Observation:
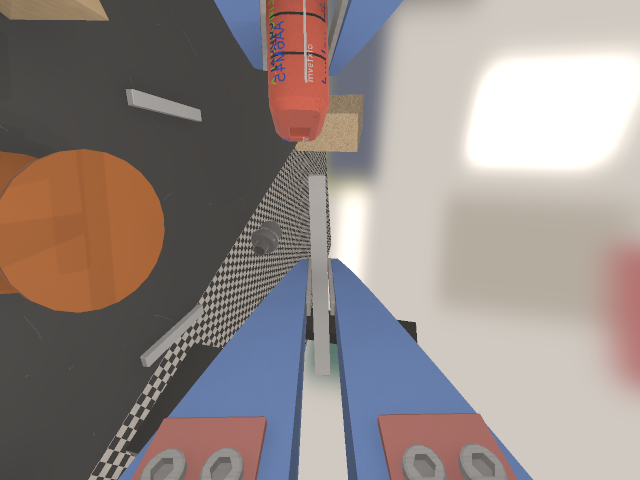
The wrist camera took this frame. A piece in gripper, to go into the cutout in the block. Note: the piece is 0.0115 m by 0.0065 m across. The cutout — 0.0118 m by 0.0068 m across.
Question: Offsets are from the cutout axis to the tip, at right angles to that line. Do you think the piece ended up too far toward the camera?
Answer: No

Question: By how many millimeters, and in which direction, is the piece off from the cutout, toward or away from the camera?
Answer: 10.7 mm away from the camera

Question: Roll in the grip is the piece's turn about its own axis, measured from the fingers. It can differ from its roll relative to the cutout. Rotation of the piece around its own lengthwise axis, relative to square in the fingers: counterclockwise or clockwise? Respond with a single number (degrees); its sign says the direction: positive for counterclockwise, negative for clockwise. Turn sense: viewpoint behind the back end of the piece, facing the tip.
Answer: +1

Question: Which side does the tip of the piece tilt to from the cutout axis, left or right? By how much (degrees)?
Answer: Left, 1°

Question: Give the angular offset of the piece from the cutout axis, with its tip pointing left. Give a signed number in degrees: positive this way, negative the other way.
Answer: +1

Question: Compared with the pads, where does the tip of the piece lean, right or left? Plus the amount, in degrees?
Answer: Left, 1°

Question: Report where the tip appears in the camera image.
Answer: (317, 175)

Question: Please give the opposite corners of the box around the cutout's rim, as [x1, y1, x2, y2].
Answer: [289, 127, 309, 137]

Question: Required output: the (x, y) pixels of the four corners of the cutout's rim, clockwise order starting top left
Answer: (289, 127), (309, 127), (308, 137), (290, 137)

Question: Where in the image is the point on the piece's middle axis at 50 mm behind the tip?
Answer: (320, 294)

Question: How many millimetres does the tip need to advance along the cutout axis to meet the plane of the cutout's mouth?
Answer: 13.6 mm

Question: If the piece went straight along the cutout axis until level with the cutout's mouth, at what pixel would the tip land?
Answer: (316, 140)
